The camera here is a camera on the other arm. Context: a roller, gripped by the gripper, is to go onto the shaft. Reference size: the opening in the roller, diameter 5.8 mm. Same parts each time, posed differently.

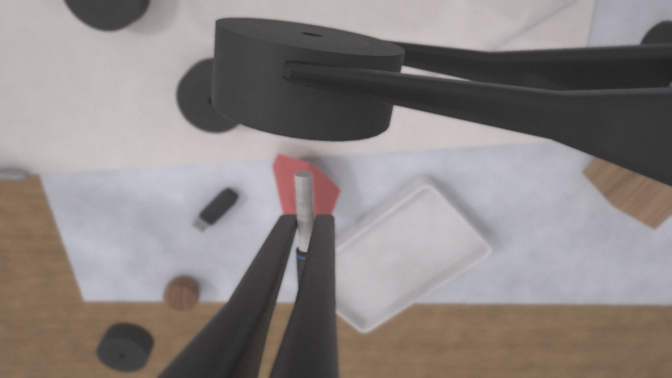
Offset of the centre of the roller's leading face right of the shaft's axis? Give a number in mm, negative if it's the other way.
0.4

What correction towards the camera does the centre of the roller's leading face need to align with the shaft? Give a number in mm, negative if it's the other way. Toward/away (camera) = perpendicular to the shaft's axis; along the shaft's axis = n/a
-1.4

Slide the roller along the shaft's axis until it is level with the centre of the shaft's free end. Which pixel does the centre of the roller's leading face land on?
(305, 175)

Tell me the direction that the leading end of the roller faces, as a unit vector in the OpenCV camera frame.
[-0.15, 0.90, 0.41]

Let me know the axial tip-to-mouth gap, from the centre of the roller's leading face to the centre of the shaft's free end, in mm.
19.2 mm

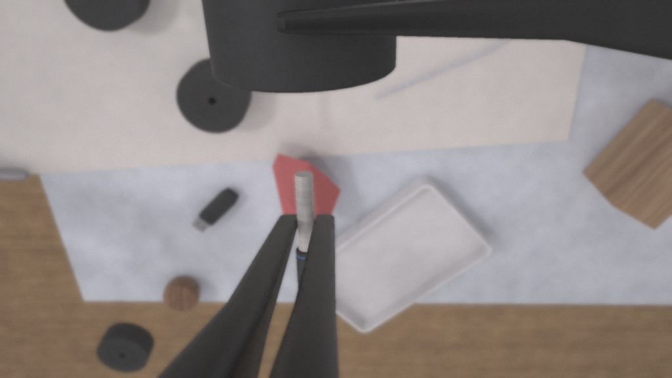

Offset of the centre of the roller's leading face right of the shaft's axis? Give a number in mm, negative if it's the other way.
1.7

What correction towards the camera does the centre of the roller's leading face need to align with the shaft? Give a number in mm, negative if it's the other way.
-0.2

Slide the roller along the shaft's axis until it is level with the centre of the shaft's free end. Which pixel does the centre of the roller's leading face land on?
(309, 173)

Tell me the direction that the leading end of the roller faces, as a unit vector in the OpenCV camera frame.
[0.03, 0.89, 0.46]

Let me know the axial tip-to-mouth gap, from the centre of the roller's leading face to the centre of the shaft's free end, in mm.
30.7 mm
